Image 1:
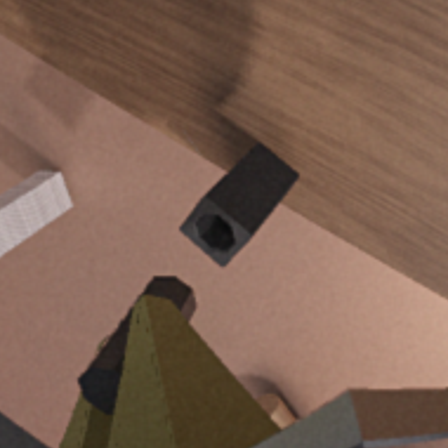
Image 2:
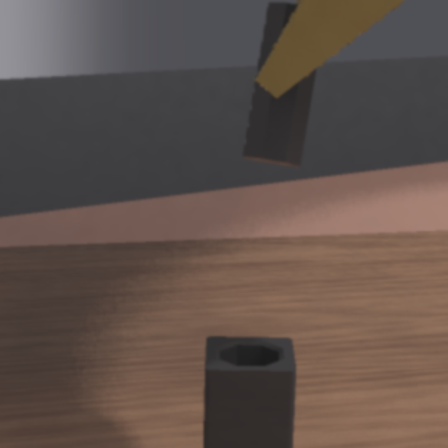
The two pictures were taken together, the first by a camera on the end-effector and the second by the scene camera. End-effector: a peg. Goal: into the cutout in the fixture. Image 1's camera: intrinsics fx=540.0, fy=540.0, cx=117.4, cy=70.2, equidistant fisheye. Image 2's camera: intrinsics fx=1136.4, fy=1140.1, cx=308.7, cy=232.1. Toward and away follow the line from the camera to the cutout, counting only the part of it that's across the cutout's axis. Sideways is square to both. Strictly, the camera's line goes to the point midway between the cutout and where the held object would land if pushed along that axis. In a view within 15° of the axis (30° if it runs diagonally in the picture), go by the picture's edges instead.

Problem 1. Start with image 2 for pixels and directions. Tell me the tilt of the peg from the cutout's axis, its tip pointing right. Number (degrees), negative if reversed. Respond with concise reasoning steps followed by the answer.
Tip at (270, 161)
10 mm back along its center line: (278, 117)
If it were straight, that would be at (272, 117)
The difference has a component of 5.9 px right
At about 4.48 px/mm, that's 5.9 / 4.48 = 1.3 mm
Its rear end leans asin(1.3 / 10) = 7° that way, so its tip points left
Answer: -7
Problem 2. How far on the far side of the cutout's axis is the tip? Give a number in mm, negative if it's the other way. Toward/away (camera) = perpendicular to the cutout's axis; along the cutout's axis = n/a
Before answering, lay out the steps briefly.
Image 2: tip at (270, 161), cutout at (250, 353)
Image 1: tip at (169, 298), cutout at (213, 233)
Let g be the gap along the axis, d the offset away from image 2's camera, and s the offset to the right in image 2
s ≈ 3.2 mm
In image 2 it looks 42.7 mm out along the axis: 0.93 g + 0.38 d = 42.7
In image 1 it looks 18.6 mm out along the axis: 0.73 g - 0.69 d = 18.6
Solving: g = 39.7 mm, d = 15.1 mm
Answer: 15.1
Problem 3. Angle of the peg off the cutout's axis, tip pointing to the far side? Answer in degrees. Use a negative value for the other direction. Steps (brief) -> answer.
Tip at (270, 161)
10 mm back along its center line: (278, 117)
If it were straight, that would be at (272, 117)
The difference has a component of 2.1 px to the far side
At about 0.81 px/mm, that's 2.1 / 0.81 = 2.6 mm
Its rear end leans asin(2.6 / 10) = 15° that way, so its tip points to the near side
Answer: -15
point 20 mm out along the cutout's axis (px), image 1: (178, 270)
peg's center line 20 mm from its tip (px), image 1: (138, 348)
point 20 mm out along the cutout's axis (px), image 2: (252, 266)
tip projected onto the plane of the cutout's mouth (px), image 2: (264, 328)
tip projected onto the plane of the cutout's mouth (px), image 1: (246, 214)
